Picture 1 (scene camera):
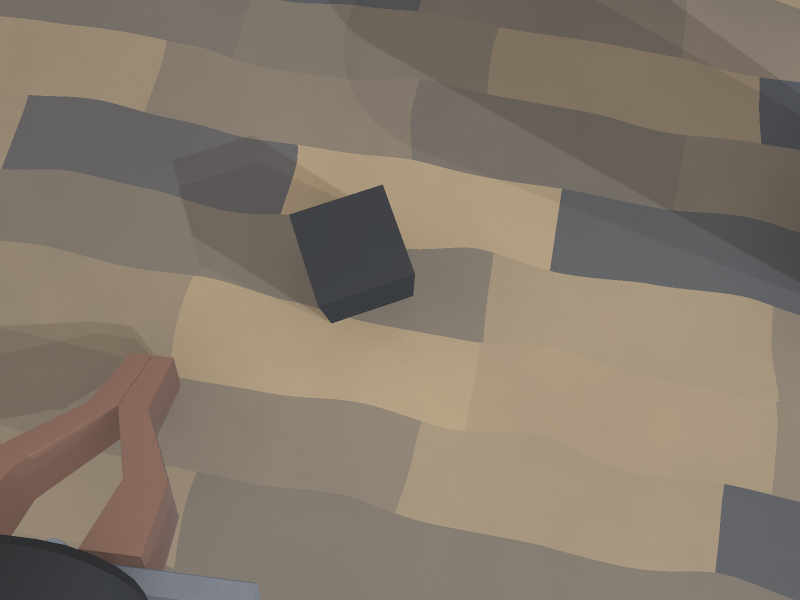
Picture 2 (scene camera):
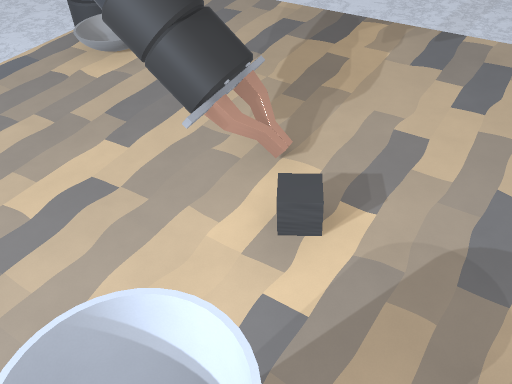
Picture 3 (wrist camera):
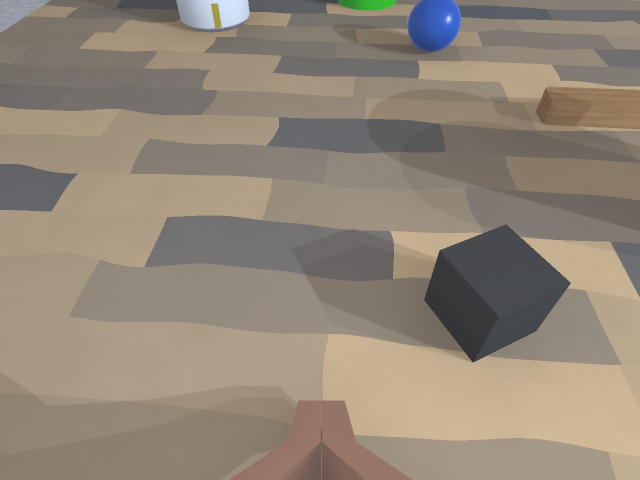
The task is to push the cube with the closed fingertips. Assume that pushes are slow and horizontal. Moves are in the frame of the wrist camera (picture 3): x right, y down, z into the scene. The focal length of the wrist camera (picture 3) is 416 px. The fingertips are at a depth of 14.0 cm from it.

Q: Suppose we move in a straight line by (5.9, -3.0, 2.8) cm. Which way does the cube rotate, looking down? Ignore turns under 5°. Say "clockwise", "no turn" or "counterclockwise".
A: no turn

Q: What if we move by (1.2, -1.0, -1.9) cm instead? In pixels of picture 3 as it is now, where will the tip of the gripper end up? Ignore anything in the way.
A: (361, 413)
